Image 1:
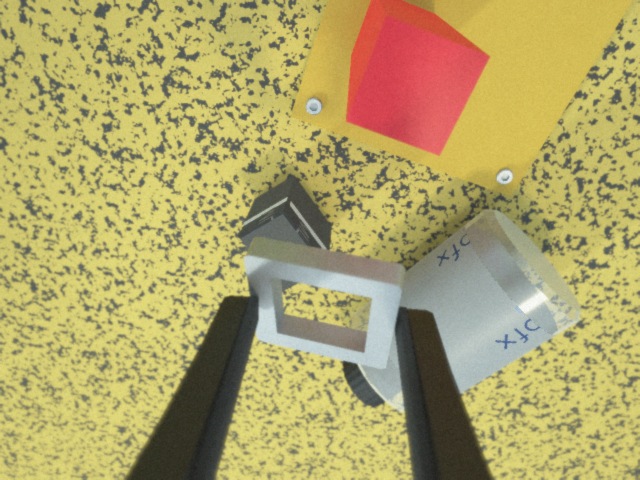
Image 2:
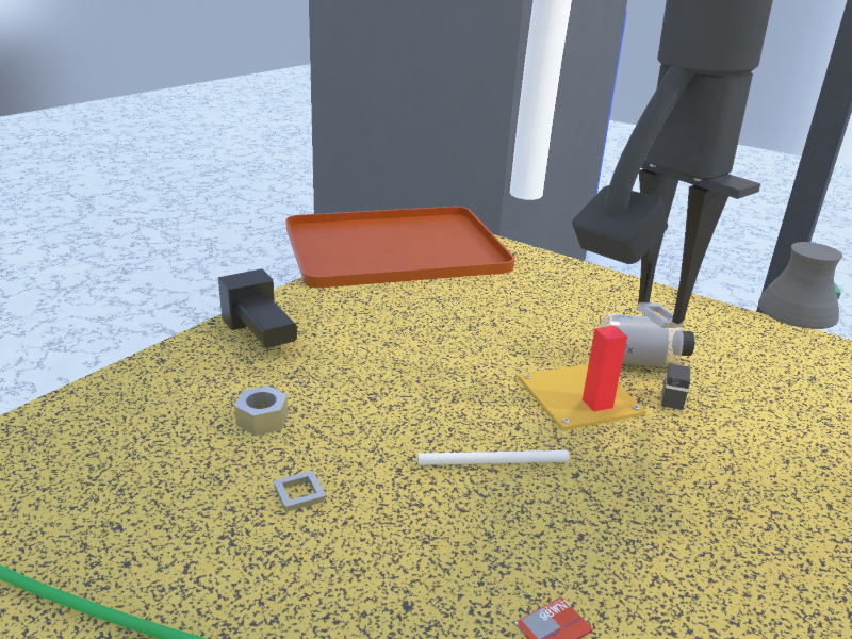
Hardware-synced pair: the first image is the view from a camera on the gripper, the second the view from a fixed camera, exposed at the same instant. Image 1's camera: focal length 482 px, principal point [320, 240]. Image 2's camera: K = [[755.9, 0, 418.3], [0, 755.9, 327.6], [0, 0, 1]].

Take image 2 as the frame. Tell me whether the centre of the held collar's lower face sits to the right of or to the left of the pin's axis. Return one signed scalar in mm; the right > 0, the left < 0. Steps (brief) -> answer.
Leading end at [658, 318], pin at [611, 332]
Gap along the axis ≈ 6.6 mm
Pushed straight on, it lands at [656, 326]
Its miss has a component of 43.4 px to the right
Scale that way ≈ 1.46 px/mm
Offset = 43.4 / 1.46 = 29.7 mm
Final answer: 29.7

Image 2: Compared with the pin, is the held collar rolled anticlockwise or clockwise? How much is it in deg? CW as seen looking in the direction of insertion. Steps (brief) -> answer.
Across its leading end, its midline runs from [645, 308] to [672, 328]
Matched to the pin, that would run from [648, 308] to [668, 327]
So it's rolled about 16° anticlockwise
Final answer: Anticlockwise, 16°

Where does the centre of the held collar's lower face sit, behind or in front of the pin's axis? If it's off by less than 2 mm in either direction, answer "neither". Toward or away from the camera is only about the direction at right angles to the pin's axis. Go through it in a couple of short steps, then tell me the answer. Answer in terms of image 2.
Image 2: leading end at [658, 318], pin at [611, 332]
Image 1: leading end at [326, 296], pin at [414, 90]
Let g be the gap along the axis, d the offset away from image 2's camera, and s the offset to the right in image 2
s ≈ 29.8 mm
In image 2 it looks 16.1 mm out along the axis: 0.89 g + 0.46 d - 0.01 s = 16.1
In image 1 it looks 26.3 mm out along the axis: 0.26 g + 0.96 d + 0.08 s = 26.3
Solving: g = 6.5 mm, d = 23.2 mm
Final answer: Behind

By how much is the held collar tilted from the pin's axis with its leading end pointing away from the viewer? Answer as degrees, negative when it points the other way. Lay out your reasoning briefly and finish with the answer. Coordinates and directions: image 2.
Leading end at [658, 318]
10 mm back along its center line: [665, 306]
If it were straight, that would be at [661, 305]
The difference has a component of 0.8 px away from the viewer
At about 0.6 px/mm, that's 0.8 / 0.6 = 1.3 mm
Its back end leans asin(1.3 / 10) = 7° that way, so its leading end points toward the viewer
Final answer: -7
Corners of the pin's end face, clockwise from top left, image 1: [386, 15], [490, 56], [439, 156], [345, 121]
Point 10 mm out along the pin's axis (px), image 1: [422, 108]
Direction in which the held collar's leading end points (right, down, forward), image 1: [0.25, -0.70, 0.67]
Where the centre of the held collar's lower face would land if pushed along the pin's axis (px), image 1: [328, 275]
